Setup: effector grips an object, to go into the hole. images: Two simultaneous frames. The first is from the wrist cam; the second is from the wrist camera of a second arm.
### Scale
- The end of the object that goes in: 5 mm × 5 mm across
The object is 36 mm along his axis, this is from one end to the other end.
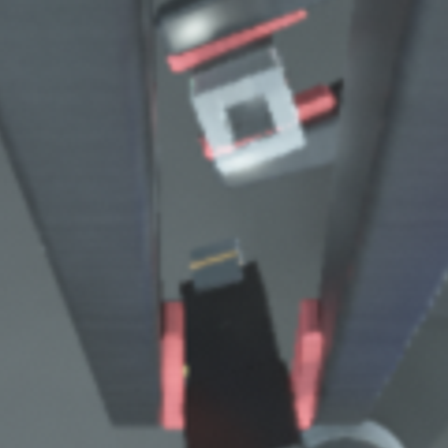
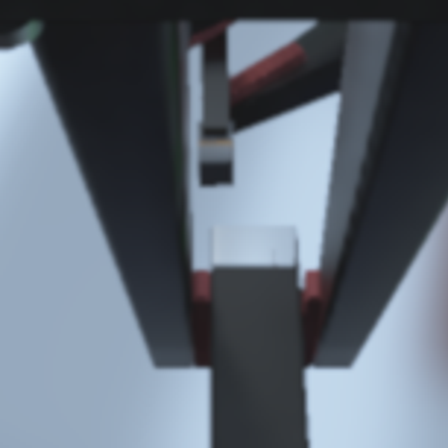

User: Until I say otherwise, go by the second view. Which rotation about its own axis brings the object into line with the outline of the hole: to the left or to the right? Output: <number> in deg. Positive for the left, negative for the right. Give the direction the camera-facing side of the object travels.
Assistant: -2
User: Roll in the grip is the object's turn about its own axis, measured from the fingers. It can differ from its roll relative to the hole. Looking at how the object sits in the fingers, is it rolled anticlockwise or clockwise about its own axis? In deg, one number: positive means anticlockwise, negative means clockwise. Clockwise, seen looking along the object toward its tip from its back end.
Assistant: 17
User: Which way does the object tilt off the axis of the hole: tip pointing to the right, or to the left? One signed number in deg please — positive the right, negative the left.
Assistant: 0
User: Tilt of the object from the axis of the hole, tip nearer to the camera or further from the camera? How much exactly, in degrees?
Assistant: 0°
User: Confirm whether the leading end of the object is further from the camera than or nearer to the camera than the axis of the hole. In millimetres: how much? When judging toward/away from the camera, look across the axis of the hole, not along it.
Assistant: 6.6 mm further
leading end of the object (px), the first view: (219, 261)
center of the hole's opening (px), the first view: (249, 122)
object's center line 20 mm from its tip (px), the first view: (233, 368)
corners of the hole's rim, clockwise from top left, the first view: (220, 110), (263, 94), (277, 133), (235, 149)
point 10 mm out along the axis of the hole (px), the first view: (256, 161)
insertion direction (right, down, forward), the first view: [-0.03, -0.61, 0.79]
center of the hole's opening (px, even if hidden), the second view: (252, 254)
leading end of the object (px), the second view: (215, 174)
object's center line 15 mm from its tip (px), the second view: (215, 100)
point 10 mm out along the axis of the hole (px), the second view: (250, 195)
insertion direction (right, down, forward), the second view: [0.00, 0.83, -0.56]
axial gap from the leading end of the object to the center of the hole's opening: 20.3 mm
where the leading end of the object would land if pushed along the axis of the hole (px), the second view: (216, 288)
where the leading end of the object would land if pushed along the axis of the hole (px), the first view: (208, 173)
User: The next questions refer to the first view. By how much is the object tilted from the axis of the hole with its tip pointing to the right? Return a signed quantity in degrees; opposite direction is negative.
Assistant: 0
